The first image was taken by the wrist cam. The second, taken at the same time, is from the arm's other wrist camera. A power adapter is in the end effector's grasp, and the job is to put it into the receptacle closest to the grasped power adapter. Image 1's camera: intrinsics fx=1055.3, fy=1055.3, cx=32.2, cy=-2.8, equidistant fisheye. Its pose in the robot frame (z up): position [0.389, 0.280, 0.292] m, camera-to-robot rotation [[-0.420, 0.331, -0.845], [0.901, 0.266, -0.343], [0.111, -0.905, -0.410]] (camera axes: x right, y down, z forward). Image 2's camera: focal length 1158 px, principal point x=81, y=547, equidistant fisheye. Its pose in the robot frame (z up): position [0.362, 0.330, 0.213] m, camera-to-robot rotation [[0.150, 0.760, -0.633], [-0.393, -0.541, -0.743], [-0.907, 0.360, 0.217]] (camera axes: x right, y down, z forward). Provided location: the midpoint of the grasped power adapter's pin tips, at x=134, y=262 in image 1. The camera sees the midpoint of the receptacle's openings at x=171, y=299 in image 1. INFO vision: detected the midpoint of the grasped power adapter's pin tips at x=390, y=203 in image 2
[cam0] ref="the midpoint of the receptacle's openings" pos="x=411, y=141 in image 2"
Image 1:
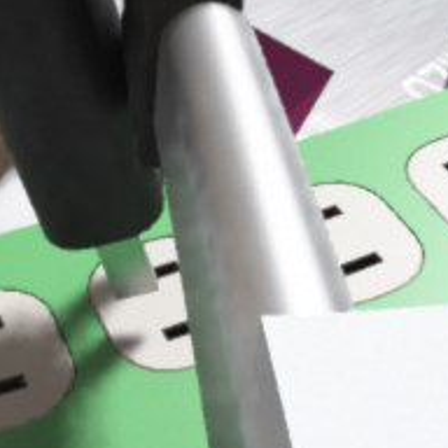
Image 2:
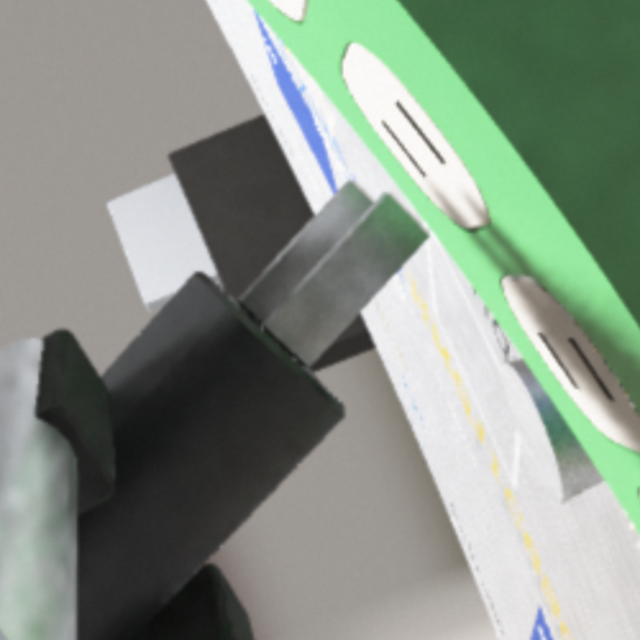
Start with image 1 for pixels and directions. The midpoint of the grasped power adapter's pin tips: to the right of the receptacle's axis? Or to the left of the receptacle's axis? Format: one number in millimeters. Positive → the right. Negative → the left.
-5.0

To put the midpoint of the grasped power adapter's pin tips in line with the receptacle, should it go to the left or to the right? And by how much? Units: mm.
5.0 mm right

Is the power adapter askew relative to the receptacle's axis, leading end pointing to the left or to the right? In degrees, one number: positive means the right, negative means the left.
10

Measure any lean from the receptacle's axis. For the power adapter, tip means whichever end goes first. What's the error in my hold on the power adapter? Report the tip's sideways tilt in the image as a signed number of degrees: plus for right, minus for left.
10°

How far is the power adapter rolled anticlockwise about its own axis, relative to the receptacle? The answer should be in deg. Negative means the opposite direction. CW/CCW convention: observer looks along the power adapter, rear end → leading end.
-16

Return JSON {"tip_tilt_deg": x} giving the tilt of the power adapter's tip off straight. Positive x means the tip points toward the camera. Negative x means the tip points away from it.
{"tip_tilt_deg": -3}

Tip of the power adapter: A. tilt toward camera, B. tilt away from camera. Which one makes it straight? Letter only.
A

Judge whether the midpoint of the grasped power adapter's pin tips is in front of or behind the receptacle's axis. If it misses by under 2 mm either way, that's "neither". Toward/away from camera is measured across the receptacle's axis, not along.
Behind

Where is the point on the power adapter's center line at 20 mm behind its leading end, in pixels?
x=98, y=165

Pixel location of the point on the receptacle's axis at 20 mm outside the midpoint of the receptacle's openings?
x=163, y=197

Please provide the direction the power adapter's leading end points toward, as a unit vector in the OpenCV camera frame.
[0.30, 0.81, 0.49]

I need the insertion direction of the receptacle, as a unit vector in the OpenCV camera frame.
[0.14, 0.87, 0.47]

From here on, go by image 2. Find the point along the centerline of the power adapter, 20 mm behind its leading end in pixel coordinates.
x=263, y=341

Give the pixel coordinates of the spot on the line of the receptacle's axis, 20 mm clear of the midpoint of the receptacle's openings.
x=257, y=257

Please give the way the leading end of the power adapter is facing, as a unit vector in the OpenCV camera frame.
[0.66, -0.71, -0.26]

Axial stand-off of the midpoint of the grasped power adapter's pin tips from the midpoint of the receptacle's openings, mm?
5.2 mm

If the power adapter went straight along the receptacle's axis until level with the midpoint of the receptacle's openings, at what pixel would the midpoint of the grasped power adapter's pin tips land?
x=427, y=175

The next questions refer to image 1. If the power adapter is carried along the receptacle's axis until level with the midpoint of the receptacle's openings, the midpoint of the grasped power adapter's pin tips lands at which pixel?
x=137, y=287

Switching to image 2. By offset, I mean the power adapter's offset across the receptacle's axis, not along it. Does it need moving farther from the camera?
No.

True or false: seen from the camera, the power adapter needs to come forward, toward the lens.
True

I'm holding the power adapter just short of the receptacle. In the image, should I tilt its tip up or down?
Down

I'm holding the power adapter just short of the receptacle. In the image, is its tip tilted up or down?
Up
